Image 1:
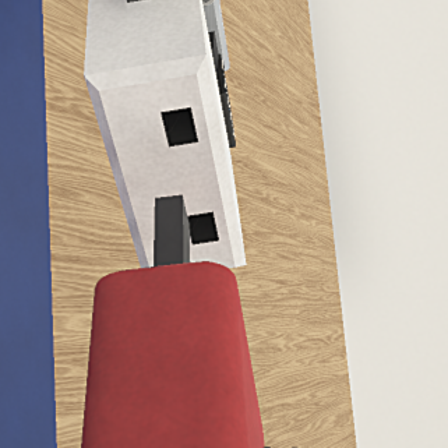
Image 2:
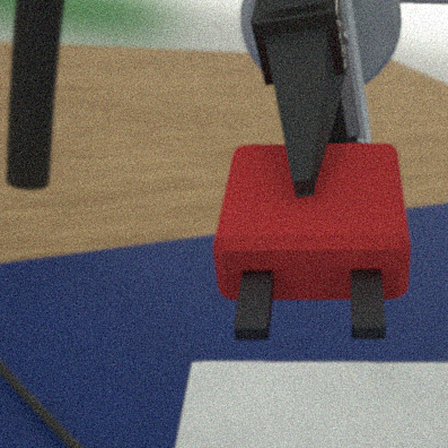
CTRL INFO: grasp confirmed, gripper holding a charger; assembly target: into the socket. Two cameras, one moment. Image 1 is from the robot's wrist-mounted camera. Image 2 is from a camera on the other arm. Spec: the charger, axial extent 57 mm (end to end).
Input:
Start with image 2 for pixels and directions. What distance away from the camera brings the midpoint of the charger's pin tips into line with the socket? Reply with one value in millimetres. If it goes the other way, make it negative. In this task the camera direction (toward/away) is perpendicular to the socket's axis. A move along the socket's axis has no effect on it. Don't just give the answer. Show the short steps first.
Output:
Image 2: tip at x=309, y=334, socket at x=334, y=377
Image 1: tip at x=183, y=261, socket at x=191, y=180
Let g be the gap along the axis, d the offset away from image 2's camera, and s the offset to the right in image 2
s ≈ -4.5 mm
In image 2 it looks 8.0 mm out along the axis: 0.77 g - 0.64 d - 0.01 s = 8.0
In image 1 it looks -2.2 mm across the axis (right is positive): -0.99 d - 0.12 s = -2.2
Solving: g = 12.6 mm, d = 2.8 mm
So: -2.8
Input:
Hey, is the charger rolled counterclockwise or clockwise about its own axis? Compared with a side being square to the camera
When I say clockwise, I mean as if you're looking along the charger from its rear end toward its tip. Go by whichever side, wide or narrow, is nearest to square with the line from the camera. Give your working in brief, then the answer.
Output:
Across its tip, its midline runs from x=234, y=334 to x=385, y=333
Square to the camera, that would run from x=234, y=331 to x=385, y=336
So it's rolled about 3° clockwise
So: clockwise
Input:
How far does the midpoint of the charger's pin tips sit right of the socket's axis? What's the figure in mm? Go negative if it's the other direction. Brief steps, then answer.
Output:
Tip at x=309, y=334, socket at x=334, y=377
Gap along the axis ≈ 12.6 mm
Pushed straight in, it lands at x=307, y=387
Its miss has a component of 26.3 px left
Scale that way ≈ 5.8 px/mm
Offset = 26.3 / 5.8 = 4.5 mm
So: -4.5
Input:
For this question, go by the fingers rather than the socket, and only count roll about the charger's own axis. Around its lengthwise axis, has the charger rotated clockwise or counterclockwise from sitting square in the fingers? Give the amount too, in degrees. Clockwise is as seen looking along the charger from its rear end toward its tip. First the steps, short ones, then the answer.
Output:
Across its tip, its midline runs from x=234, y=334 to x=385, y=333
Square in the fingers, that would run from x=236, y=342 to x=385, y=325
So it's rolled about 8° counterclockwise
So: counterclockwise, 8 degrees
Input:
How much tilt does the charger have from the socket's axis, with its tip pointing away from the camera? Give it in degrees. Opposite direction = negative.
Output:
-2
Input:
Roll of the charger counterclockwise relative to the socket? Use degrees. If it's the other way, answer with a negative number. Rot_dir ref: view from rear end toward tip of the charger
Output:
-1
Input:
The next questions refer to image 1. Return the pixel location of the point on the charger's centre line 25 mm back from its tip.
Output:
x=186, y=405
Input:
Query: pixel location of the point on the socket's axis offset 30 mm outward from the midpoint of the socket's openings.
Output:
x=204, y=332
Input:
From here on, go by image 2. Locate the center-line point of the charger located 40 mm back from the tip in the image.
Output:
x=314, y=210
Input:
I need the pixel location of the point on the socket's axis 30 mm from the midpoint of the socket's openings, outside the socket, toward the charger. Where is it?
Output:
x=334, y=261
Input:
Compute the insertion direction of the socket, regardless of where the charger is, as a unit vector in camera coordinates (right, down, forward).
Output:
[-0.01, 0.62, -0.78]
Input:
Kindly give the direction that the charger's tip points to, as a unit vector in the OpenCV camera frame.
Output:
[-0.01, 0.59, -0.81]
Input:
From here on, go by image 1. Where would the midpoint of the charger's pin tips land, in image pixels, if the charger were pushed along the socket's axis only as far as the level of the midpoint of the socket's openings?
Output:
x=179, y=203
